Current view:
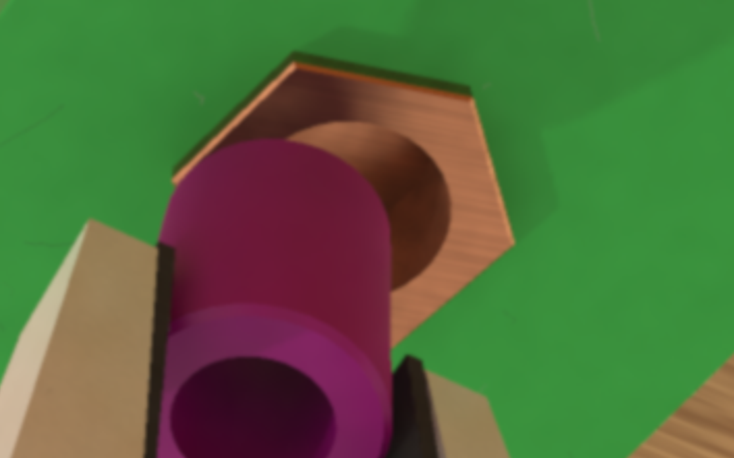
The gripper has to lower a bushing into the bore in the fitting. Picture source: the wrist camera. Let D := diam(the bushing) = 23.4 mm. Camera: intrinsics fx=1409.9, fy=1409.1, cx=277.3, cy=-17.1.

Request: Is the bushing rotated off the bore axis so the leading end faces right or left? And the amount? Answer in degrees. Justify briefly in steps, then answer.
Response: Leading end at [276, 239]
20 mm back along its center line: [260, 362]
If it were straight, that would be at [279, 365]
The difference has a component of 18.3 px left
At about 11.17 px/mm, that's 18.3 / 11.17 = 1.6 mm
Its rear end leans asin(1.6 / 20) = 5° that way, so its leading end points right
=> right, 5 degrees

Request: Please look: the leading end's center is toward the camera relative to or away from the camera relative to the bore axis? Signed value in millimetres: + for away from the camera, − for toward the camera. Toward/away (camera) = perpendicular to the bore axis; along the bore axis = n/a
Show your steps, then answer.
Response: Leading end at [276, 239], bore at [345, 214]
Gap along the axis ≈ 11.5 mm
Pushed straight in, it lands at [274, 180]
Its miss has a component of 39.2 px toward the camera
Scale that way ≈ 7.72 px/mm
Offset = 39.2 / 7.72 = 5.1 mm
=> -5.1

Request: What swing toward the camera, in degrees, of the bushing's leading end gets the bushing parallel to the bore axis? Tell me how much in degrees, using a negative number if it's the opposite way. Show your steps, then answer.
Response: If it were straight, the bushing would be seen about 34° from end-on
It's seen about 33° from end-on
Its rear end leans 34 - 33 = 1° toward the camera, so its leading end points away from the camera
=> 1

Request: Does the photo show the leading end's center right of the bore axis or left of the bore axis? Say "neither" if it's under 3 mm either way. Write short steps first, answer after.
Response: Leading end at [276, 239], bore at [345, 214]
Gap along the axis ≈ 11.5 mm
Pushed straight in, it lands at [274, 180]
Its miss has a component of 68.4 px left
Scale that way ≈ 9.04 px/mm
Offset = 68.4 / 9.04 = 7.6 mm
=> left

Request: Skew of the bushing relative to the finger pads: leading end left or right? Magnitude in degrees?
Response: right, 5 degrees
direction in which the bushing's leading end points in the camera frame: [0.07, -0.39, 0.92]
